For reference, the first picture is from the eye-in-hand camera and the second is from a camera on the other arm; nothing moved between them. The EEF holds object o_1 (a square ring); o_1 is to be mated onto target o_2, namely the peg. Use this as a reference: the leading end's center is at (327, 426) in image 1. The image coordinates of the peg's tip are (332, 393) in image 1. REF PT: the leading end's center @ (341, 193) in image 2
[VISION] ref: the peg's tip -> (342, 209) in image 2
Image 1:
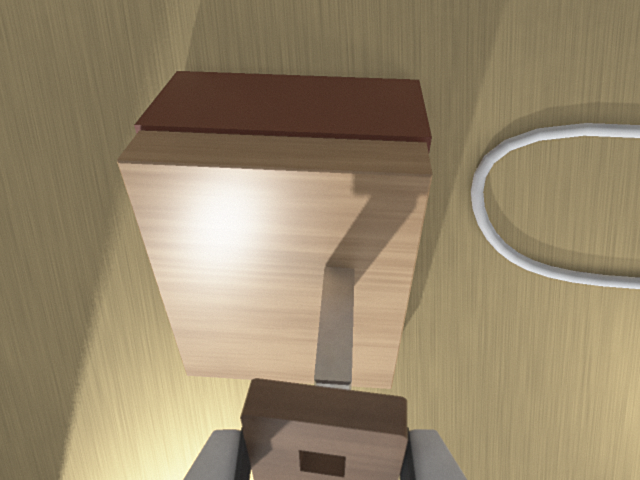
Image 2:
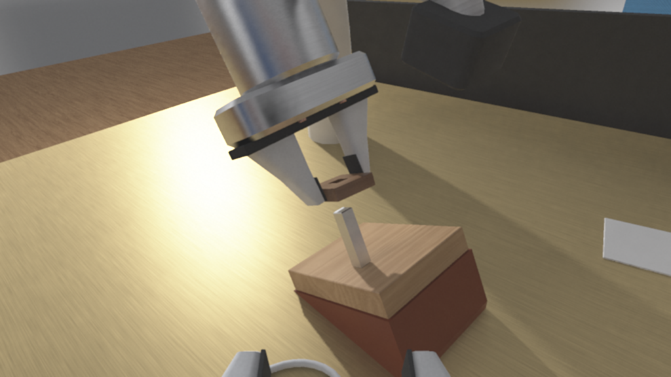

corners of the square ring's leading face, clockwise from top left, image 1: (250, 376), (408, 396), (392, 469), (263, 450)
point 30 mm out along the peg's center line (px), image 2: (327, 169)
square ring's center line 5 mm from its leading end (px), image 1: (324, 447)

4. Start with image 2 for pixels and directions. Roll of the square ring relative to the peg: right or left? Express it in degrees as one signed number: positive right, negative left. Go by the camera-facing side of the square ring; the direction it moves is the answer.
1

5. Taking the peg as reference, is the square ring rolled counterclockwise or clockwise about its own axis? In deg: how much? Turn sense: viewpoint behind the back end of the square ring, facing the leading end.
counterclockwise, 1°
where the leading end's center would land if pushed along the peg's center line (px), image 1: (330, 382)
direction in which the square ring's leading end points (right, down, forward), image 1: [0.14, -0.63, 0.77]

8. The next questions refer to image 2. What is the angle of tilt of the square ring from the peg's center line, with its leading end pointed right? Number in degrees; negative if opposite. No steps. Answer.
-4

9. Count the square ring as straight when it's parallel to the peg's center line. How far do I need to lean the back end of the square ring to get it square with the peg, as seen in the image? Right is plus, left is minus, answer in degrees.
-4°

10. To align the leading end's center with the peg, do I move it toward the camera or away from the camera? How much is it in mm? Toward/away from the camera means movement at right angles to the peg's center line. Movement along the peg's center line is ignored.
away, 4 mm
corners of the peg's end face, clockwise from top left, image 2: (334, 212), (342, 207), (350, 207), (341, 212)

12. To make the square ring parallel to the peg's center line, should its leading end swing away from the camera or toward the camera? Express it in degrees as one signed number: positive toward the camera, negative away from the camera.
-2

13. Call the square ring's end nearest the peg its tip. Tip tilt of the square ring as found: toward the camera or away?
As found, the tip is tilted 2° toward the camera.
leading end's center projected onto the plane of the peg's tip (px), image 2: (347, 209)
